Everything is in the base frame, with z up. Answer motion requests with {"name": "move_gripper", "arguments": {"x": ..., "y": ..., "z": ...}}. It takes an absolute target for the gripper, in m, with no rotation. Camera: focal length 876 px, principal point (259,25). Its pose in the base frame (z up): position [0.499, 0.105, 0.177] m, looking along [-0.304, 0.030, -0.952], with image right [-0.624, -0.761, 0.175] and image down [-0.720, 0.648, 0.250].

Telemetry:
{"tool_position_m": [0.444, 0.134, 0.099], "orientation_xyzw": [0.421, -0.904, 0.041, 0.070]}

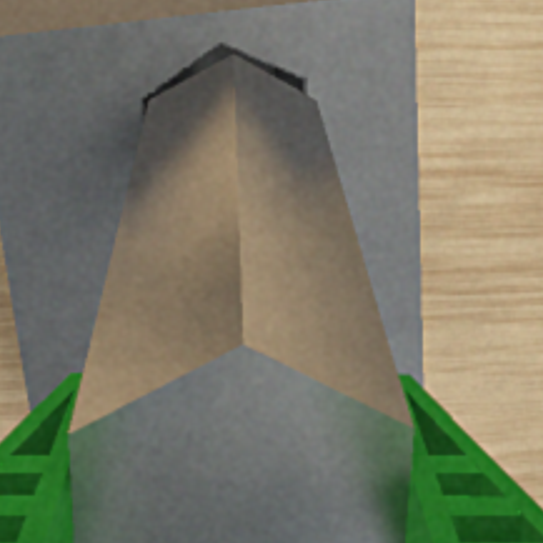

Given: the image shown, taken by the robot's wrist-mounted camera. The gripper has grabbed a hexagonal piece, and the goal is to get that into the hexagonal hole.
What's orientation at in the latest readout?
[0.421, -0.904, 0.041, 0.070]
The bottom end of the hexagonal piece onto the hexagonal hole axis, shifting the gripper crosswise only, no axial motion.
{"name": "move_gripper", "arguments": {"x": 0.444, "y": 0.134, "z": 0.099}}
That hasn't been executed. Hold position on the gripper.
{"name": "move_gripper", "arguments": {"x": 0.444, "y": 0.134, "z": 0.099}}
